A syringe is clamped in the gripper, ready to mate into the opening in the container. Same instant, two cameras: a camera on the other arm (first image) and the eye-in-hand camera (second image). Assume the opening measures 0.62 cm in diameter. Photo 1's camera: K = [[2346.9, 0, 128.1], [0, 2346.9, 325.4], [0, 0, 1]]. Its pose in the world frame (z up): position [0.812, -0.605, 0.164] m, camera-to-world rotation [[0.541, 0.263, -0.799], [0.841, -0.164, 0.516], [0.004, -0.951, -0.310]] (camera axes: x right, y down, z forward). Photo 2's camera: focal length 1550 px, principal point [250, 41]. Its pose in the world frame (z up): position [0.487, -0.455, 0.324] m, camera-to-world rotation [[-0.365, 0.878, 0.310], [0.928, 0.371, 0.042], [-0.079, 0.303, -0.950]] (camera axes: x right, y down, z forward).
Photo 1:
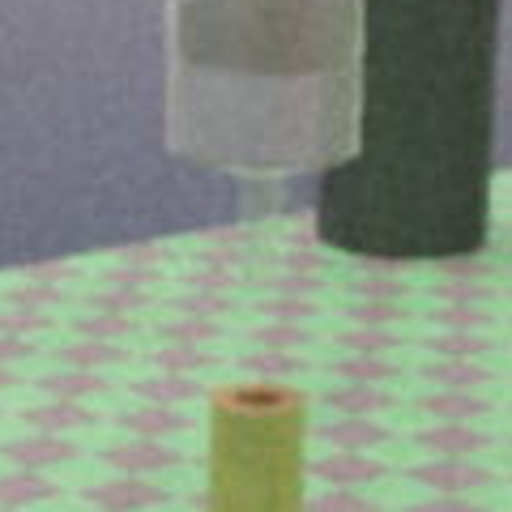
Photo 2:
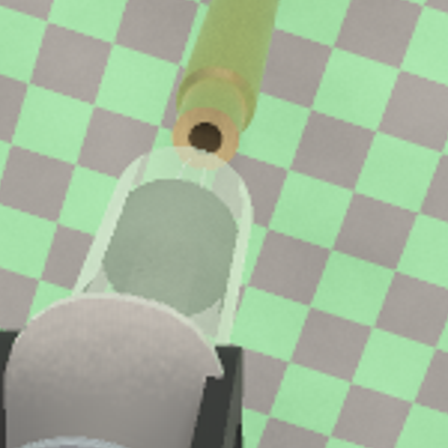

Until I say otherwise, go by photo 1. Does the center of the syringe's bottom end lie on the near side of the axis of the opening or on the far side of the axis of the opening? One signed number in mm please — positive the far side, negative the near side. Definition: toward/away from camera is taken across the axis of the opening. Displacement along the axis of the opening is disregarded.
-0.4
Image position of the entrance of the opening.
[257, 397]
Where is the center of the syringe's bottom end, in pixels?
[259, 285]
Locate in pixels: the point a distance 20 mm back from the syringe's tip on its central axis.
[263, 123]
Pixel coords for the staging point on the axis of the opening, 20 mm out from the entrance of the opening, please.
[261, 242]
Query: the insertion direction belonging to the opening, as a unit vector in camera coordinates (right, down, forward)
[0.00, 0.95, 0.31]
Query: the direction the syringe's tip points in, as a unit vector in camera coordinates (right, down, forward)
[0.00, 0.95, 0.31]
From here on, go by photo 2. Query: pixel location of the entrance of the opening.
[205, 138]
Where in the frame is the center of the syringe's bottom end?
[194, 170]
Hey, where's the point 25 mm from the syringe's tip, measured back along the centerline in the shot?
[175, 232]
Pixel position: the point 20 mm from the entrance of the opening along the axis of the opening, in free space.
[192, 182]
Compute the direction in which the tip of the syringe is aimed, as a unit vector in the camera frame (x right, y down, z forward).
[0.08, -0.30, 0.95]
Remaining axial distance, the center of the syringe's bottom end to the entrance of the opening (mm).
14.7 mm
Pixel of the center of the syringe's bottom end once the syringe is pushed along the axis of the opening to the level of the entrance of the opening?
[203, 139]
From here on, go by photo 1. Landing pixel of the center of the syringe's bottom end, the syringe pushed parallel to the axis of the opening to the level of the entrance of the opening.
[257, 399]
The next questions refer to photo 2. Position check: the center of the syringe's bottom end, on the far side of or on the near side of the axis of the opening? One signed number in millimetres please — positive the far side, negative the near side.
0.3
